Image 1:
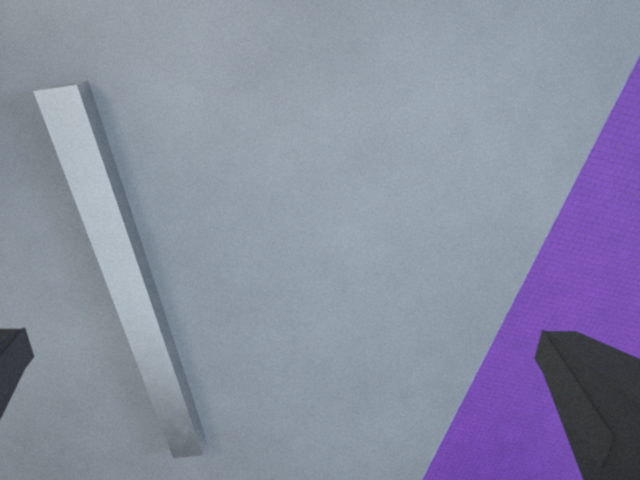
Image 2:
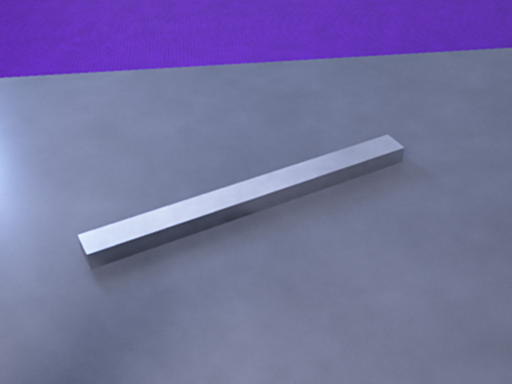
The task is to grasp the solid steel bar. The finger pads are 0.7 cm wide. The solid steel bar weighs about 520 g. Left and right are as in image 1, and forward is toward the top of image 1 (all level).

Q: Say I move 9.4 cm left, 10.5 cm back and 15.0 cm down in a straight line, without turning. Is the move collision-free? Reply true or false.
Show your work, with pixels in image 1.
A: Path of the gripper's tip: [285, 343] to [139, 324]
Height above the table: 16.9 cm to 1.9 cm
Nothing is in the way.
Answer: true
